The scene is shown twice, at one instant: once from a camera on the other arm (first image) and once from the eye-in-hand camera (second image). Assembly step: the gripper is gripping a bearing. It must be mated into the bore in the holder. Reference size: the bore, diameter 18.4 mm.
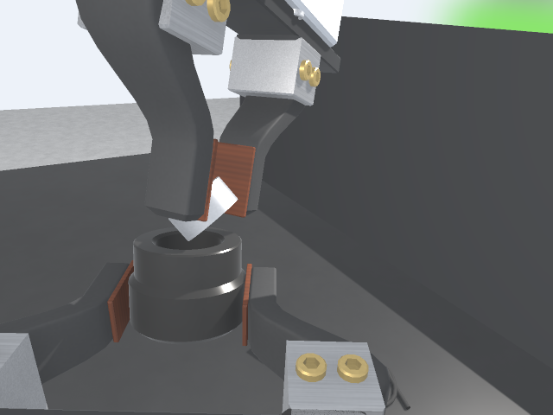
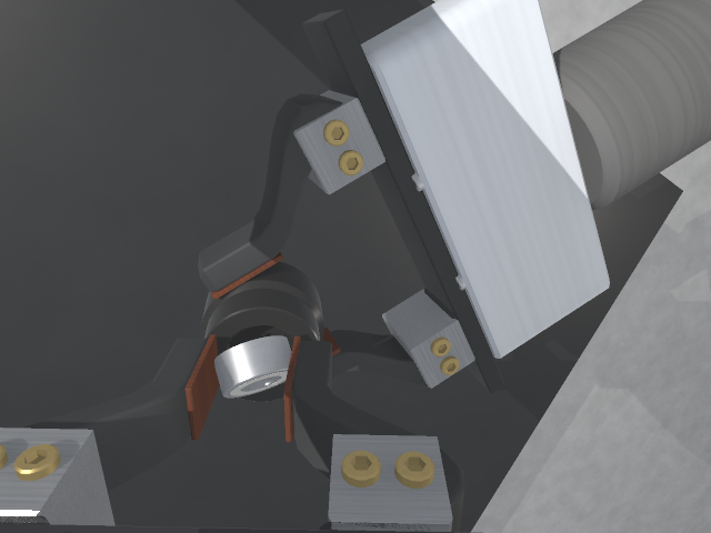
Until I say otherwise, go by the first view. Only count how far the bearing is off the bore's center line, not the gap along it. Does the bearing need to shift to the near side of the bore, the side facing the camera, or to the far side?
far
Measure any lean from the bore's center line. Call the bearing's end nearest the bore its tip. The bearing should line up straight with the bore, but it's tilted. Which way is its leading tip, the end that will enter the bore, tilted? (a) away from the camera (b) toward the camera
b
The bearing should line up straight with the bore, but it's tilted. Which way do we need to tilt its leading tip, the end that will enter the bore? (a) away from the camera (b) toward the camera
a
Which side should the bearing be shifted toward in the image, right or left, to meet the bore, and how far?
Left, 6.7 mm
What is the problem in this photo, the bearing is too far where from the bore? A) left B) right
B
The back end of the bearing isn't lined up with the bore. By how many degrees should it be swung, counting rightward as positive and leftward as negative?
+41°
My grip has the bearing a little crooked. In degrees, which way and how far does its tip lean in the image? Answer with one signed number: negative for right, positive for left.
-41°
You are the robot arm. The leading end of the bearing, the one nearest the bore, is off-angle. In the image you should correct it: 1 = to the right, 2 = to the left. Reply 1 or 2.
2
